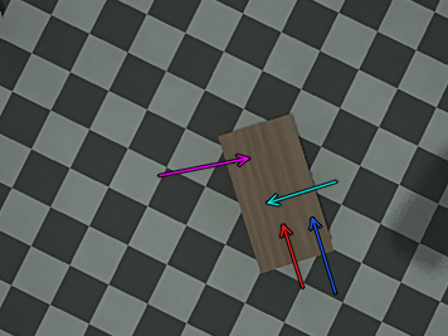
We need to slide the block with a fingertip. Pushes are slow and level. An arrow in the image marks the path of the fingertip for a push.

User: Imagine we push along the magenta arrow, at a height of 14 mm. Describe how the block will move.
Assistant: It slides, and turns clockwise by about 25° (seen from above).

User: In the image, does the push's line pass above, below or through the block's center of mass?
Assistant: Above it

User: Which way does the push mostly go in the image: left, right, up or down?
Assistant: right
